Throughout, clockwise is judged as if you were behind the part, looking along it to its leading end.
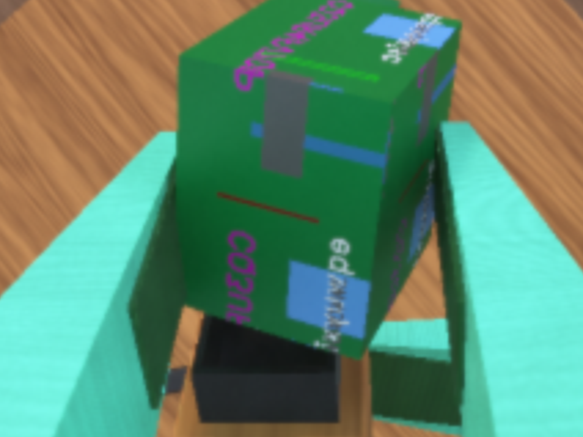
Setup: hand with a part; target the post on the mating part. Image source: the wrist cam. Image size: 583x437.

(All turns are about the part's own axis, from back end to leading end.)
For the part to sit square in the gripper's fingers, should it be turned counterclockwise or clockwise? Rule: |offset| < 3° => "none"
Counterclockwise
